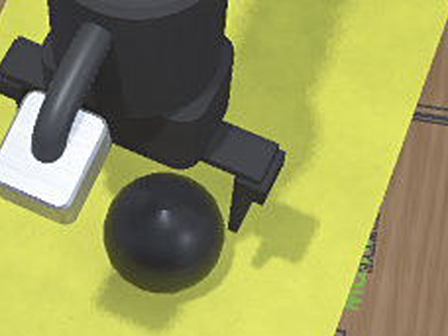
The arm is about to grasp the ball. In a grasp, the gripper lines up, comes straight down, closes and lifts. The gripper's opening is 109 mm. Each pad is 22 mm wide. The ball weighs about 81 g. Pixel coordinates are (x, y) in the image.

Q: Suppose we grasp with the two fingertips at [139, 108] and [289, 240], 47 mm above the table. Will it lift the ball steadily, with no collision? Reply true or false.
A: false
